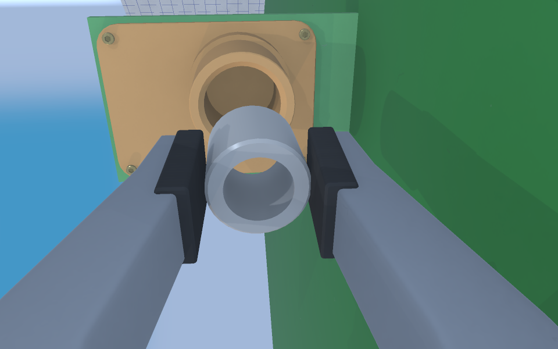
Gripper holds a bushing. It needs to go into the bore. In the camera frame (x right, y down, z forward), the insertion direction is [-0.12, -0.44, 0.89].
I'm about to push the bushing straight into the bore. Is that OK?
Yes. It's lined up and straight, so slide it straight in.
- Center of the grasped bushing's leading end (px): (252, 148)
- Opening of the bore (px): (243, 106)
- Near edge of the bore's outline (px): (237, 67)
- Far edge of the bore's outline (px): (248, 142)
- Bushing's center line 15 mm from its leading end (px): (255, 170)
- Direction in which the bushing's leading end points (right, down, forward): [-0.12, -0.44, 0.89]
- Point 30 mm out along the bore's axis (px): (247, 135)
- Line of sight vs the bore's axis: 17.2 degrees
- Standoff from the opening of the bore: 3.8 cm
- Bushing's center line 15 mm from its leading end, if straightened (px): (255, 170)
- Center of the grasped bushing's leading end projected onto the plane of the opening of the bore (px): (245, 108)
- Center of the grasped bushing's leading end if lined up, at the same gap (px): (248, 145)
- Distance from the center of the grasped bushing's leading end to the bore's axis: 0.1 cm
